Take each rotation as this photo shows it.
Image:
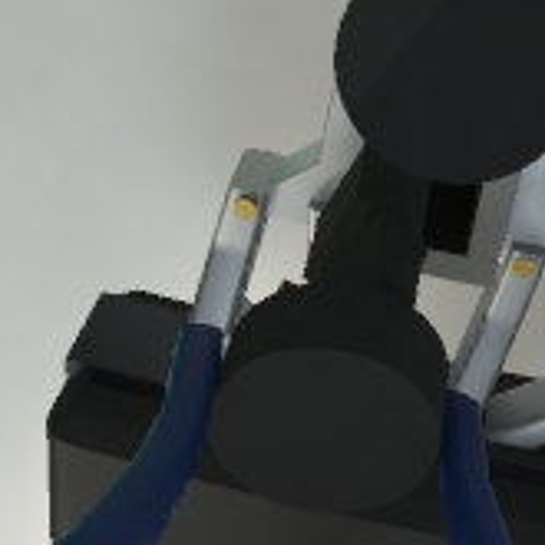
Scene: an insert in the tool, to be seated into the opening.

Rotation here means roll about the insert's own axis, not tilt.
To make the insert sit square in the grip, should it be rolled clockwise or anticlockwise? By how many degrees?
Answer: 8° anticlockwise
